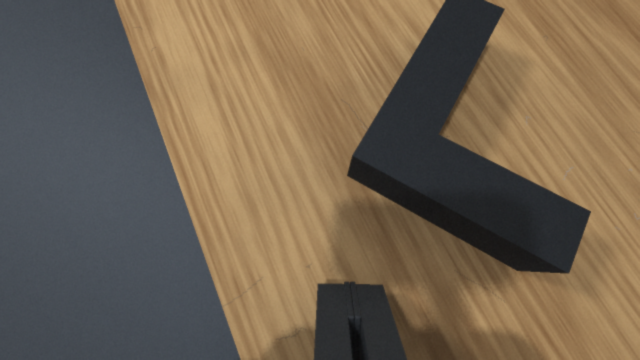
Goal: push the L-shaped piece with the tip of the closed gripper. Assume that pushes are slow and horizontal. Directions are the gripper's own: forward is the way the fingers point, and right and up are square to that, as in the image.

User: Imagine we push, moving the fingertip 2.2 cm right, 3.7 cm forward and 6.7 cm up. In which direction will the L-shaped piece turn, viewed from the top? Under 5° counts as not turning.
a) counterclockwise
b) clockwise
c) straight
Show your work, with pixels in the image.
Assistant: The push goes from (349, 304) to (393, 130).
In the image, it goes mostly up.
The center of mass is at (443, 134). Projected to the push's height, it's at (436, 142).
The push's line passes left of the center of mass.
Pushing up, left of the center of mass, turns it clockwise.
Answer: b
